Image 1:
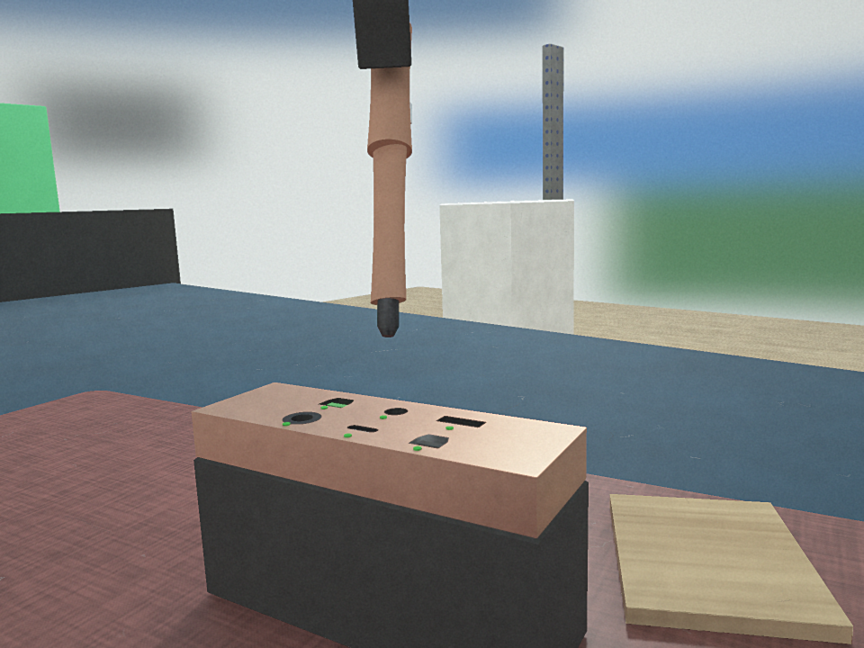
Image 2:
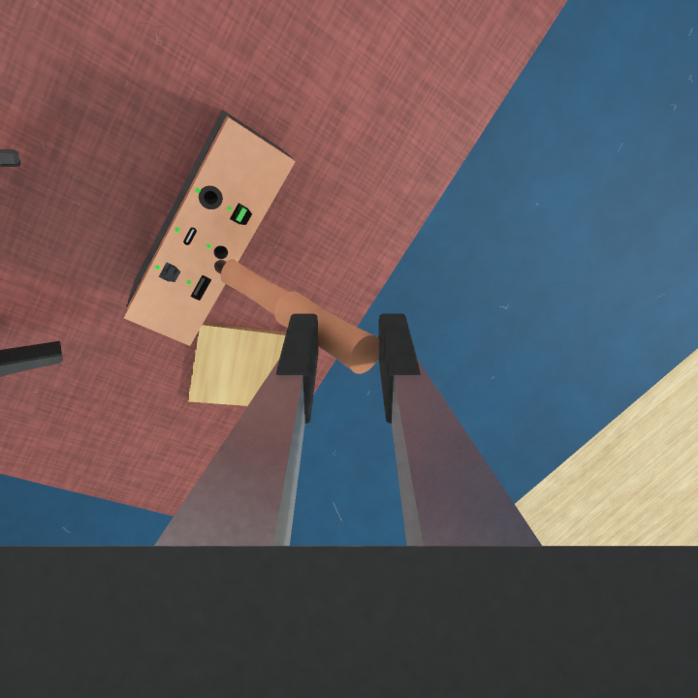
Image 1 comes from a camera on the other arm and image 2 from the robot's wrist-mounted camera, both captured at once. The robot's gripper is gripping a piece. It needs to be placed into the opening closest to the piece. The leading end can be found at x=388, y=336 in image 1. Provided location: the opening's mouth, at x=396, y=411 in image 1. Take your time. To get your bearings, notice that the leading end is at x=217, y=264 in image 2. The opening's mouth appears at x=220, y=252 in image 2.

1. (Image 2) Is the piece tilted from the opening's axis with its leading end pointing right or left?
left

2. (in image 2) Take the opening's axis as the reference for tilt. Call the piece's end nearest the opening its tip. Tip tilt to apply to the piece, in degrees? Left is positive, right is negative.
-25°

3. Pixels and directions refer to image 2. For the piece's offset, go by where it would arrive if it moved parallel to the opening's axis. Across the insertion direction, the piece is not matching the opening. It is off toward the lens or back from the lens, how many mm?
Toward the lens, 1.2 mm.

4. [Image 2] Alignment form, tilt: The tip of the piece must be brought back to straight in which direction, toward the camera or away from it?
The tip must be brought back 3° away from the camera.

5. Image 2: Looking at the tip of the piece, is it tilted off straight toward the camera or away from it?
Toward

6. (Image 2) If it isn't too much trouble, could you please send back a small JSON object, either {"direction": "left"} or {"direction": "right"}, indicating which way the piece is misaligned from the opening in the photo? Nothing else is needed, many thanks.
{"direction": "left"}

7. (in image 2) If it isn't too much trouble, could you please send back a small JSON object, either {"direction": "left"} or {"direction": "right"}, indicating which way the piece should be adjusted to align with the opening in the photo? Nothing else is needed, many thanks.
{"direction": "right"}
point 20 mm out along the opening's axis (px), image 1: x=392, y=339
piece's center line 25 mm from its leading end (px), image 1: x=388, y=247
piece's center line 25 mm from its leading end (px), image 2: x=247, y=282
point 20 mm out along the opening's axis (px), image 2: x=222, y=265
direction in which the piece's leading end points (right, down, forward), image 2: [-0.64, -0.39, 0.66]
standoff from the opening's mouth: 2.14 cm
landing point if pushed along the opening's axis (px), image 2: x=216, y=250
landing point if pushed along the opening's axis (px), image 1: x=391, y=413
